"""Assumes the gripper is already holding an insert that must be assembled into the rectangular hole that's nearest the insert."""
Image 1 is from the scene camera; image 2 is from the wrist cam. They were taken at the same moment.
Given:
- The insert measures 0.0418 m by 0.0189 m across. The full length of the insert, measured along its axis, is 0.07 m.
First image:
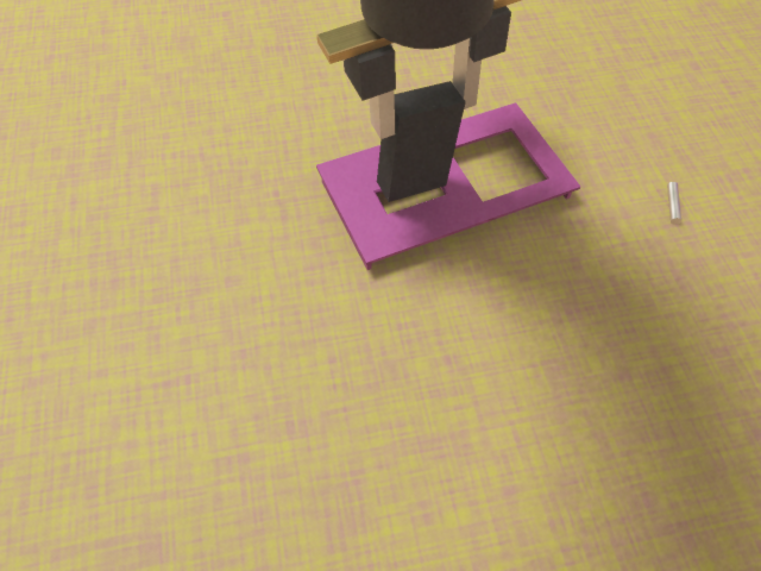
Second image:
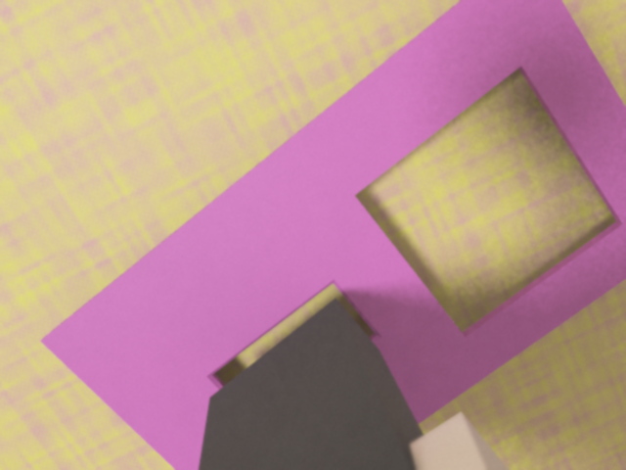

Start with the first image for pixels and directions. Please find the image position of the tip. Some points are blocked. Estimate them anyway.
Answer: [411, 183]

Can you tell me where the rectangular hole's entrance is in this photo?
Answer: [410, 192]

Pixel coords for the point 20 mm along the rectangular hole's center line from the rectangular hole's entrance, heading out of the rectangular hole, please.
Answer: [412, 172]

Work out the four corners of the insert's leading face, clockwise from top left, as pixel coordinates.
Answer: [376, 181], [433, 165], [446, 185], [388, 202]

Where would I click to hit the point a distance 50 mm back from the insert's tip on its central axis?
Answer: [421, 125]

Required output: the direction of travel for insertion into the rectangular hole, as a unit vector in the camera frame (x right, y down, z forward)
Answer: [-0.02, 0.53, 0.85]

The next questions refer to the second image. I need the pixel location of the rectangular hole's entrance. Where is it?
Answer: [294, 356]

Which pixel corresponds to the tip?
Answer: [295, 373]

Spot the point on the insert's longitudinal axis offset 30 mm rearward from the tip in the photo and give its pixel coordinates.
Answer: [305, 439]

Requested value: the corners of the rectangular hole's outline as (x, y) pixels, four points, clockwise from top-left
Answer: [211, 376], [333, 284], [377, 337], [257, 424]

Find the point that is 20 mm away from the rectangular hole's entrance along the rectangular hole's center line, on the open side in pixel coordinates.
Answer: [296, 396]

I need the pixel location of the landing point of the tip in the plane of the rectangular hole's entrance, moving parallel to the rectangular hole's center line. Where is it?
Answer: [294, 357]

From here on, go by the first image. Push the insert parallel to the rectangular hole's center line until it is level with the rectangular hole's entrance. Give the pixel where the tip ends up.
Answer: [410, 192]

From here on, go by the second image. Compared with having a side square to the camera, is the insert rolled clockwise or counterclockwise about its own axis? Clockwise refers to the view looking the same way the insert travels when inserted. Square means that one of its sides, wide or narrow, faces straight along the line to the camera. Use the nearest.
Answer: counterclockwise

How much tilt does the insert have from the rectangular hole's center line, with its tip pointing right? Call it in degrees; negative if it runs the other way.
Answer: -3

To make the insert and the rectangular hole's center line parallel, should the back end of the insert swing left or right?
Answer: left

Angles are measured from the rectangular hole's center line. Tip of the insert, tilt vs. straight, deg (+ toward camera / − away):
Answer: -3°

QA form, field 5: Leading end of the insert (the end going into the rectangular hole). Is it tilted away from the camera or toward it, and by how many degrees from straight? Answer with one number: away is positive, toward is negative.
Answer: 3°
